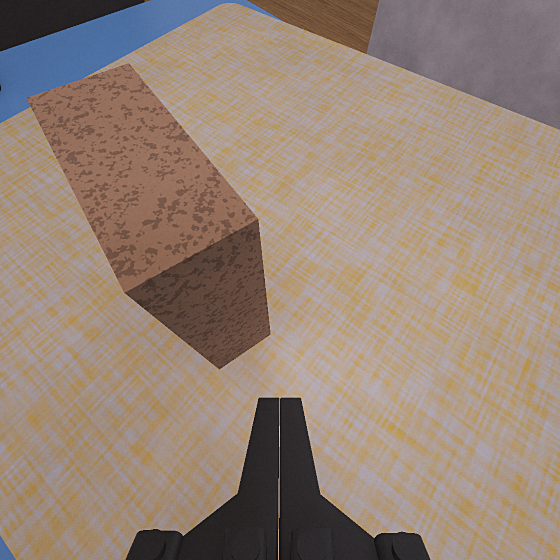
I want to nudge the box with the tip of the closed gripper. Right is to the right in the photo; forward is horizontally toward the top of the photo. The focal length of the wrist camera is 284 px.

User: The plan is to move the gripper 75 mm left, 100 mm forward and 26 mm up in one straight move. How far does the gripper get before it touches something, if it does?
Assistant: About 22 mm

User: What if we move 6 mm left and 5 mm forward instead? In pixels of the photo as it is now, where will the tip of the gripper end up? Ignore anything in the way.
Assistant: [260, 399]

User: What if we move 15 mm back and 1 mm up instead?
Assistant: [279, 478]
